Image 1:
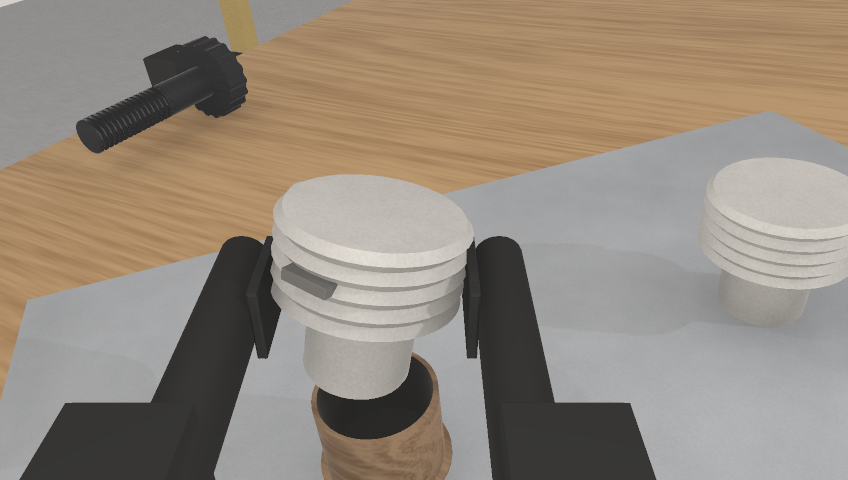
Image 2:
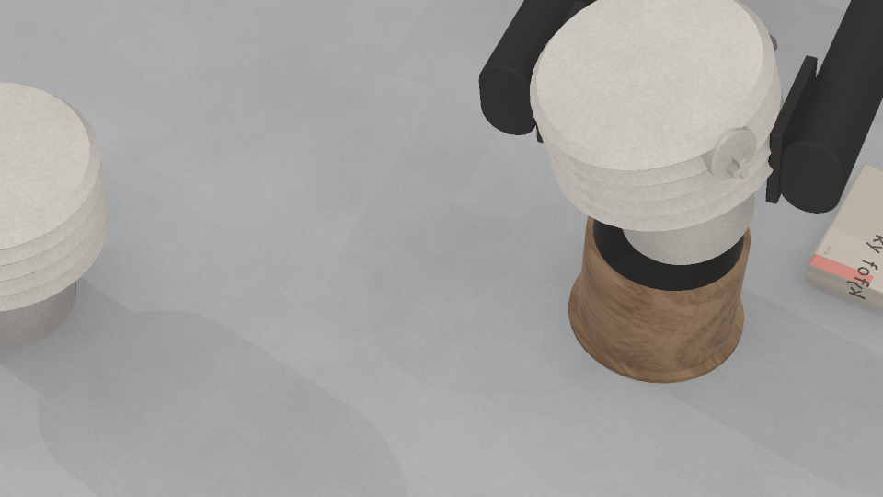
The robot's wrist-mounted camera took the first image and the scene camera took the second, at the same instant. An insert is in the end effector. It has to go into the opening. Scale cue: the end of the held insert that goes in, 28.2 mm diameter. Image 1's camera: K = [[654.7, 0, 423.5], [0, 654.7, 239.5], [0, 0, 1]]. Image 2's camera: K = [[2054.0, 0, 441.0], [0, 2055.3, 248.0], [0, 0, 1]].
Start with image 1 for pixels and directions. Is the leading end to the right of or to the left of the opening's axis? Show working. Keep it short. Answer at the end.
Leading end at (356, 366), opening at (374, 391)
Gap along the axis ≈ 9.0 mm
Pushed straight in, it lands at (361, 389)
Its miss has a component of 13.1 px to the left
Scale that way ≈ 3.68 px/mm
Offset = 13.1 / 3.68 = 3.6 mm
So: left

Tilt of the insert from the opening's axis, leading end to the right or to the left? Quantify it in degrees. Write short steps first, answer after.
Leading end at (356, 366)
30 mm back along its center line: (368, 268)
If it were straight, that would be at (337, 277)
The difference has a component of 32.5 px to the right
At about 4.12 px/mm, that's 32.5 / 4.12 = 7.9 mm
Its back end leans asin(7.9 / 30) = 15° that way, so its leading end points to the left
So: 15° left

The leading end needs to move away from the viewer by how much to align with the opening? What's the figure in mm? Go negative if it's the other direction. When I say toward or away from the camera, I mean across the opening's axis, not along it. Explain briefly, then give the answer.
Image 1: leading end at (356, 366), opening at (374, 391)
Image 2: leading end at (688, 213), opening at (668, 232)
Let g be the gap along the axis, d the offset away from image 1's camera, and s the offset to the right in image 1
s ≈ -3.6 mm
In image 1 it looks 7.5 mm out along the axis: 0.68 g + 0.73 d + 0.01 s = 7.5
In image 2 it looks 4.6 mm out along the axis: 0.66 g - 0.75 d + 0.01 s = 4.6
Solving: g = 9.1 mm, d = 1.8 mm
So: -1.8

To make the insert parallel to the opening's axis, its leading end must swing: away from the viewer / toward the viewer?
away
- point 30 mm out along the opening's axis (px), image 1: (358, 308)
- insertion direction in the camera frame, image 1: [0.09, 0.82, 0.57]
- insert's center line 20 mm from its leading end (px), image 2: (671, 152)
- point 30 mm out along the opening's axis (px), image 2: (683, 134)
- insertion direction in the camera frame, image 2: [-0.02, 0.65, 0.76]
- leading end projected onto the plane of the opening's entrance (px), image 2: (683, 241)

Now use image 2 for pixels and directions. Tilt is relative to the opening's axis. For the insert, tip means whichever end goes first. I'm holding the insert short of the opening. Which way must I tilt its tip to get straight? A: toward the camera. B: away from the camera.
A

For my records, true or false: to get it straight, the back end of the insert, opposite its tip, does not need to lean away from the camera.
False

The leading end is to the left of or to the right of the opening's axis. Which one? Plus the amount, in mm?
3.5 mm right

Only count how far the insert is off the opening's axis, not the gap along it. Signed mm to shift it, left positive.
3.5 mm
